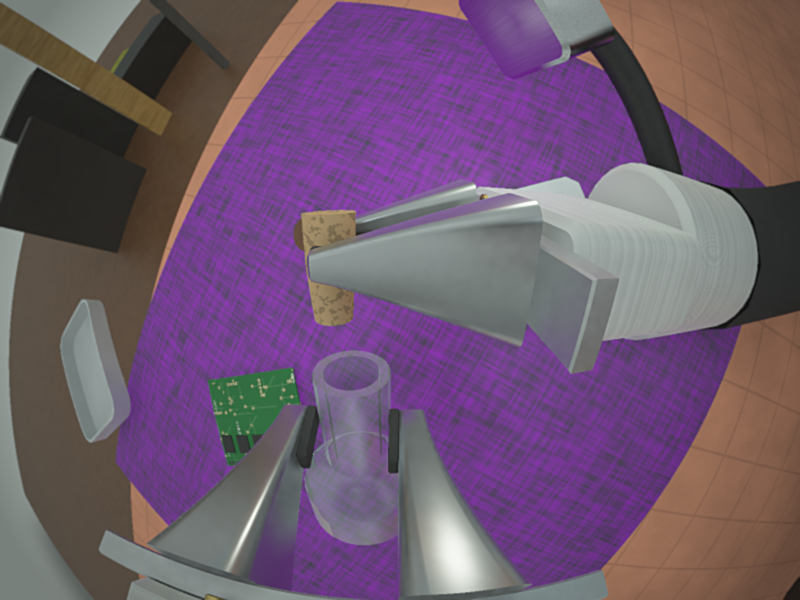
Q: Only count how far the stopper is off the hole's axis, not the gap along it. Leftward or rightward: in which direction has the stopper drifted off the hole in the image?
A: Leftward
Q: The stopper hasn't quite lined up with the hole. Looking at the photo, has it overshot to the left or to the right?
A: It has overshot to the left.
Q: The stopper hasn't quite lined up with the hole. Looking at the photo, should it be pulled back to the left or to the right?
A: It should be pulled back to the right.
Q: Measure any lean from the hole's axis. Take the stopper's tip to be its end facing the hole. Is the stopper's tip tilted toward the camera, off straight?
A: Yes.
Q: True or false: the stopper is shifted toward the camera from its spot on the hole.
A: False
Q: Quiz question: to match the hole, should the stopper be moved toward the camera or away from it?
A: Toward it
